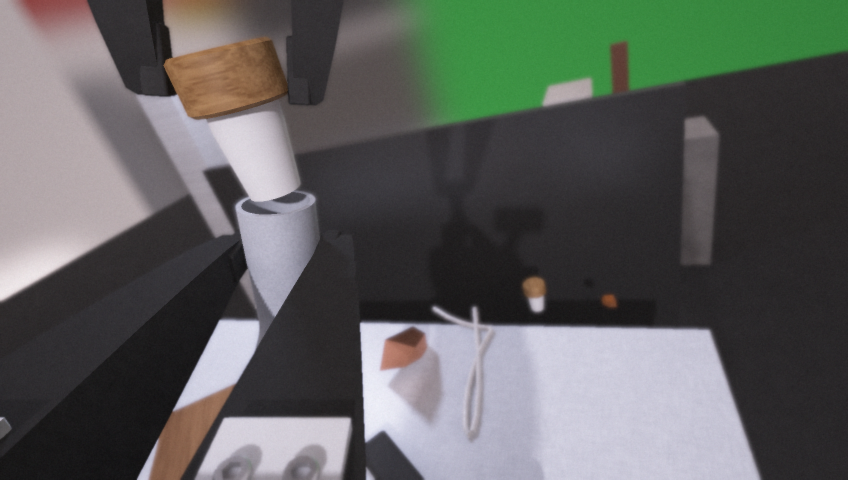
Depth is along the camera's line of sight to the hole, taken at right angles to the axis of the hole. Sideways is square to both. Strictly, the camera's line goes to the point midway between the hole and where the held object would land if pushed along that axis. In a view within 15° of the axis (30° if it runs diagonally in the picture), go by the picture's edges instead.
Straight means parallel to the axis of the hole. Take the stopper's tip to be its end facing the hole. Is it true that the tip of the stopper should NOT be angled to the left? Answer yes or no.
no
